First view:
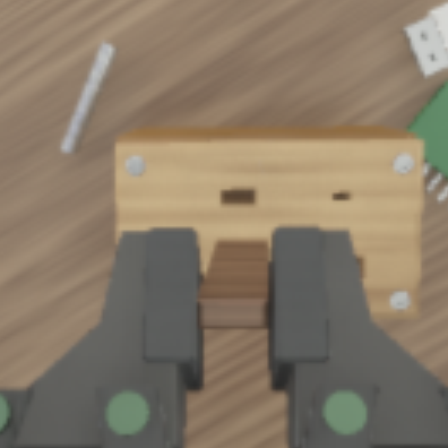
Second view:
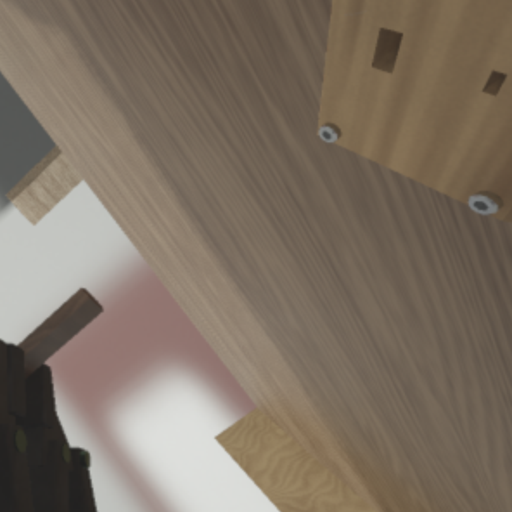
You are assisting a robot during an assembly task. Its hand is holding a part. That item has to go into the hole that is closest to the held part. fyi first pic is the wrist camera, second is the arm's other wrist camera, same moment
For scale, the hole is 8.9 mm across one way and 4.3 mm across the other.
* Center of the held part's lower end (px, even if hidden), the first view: [242, 249]
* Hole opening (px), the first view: [238, 197]
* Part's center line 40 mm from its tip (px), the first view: [232, 312]
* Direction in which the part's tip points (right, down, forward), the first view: [0.05, -0.14, 0.99]
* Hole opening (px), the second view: [386, 51]
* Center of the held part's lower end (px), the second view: [94, 297]
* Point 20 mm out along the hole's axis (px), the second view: [292, 130]
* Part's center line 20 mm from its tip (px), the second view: [31, 353]
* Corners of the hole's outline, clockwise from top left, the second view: [380, 27], [403, 33], [392, 74], [371, 67]
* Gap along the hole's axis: 71.0 mm
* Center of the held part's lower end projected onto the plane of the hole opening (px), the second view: [385, 50]
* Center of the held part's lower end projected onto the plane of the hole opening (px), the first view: [239, 196]

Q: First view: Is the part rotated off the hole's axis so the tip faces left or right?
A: Right

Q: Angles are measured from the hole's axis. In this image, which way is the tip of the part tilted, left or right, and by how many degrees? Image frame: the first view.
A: Right, 2 degrees

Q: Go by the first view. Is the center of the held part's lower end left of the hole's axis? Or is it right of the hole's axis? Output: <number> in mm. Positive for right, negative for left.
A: 0.2
